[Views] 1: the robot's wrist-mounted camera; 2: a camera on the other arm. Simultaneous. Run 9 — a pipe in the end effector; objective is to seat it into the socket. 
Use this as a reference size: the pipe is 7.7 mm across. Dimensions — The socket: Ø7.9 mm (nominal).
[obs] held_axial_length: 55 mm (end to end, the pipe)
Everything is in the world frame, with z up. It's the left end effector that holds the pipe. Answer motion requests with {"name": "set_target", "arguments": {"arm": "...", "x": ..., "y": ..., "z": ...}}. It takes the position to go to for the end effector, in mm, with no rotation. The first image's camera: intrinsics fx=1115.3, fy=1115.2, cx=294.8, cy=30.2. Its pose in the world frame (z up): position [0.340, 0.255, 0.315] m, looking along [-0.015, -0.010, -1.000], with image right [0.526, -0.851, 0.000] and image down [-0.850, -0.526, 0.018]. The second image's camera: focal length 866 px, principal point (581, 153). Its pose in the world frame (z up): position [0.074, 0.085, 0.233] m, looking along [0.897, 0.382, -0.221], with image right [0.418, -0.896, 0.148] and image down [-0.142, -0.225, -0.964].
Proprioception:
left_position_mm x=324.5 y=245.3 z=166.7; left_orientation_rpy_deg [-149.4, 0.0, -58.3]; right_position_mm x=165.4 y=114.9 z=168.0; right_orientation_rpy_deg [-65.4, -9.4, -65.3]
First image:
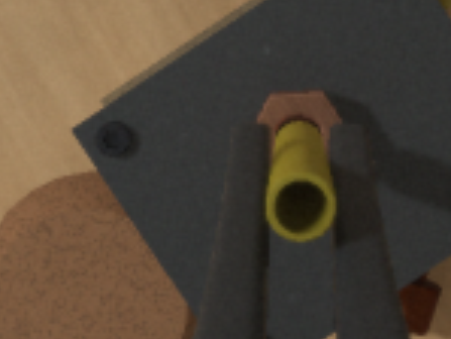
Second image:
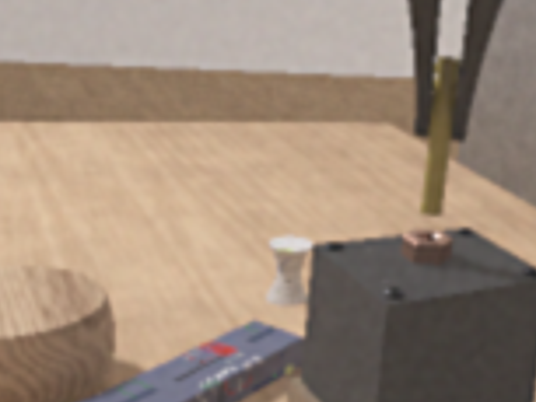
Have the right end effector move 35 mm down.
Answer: {"name": "set_target", "arguments": {"arm": "right", "x": 165.4, "y": 114.9, "z": 133.0}}
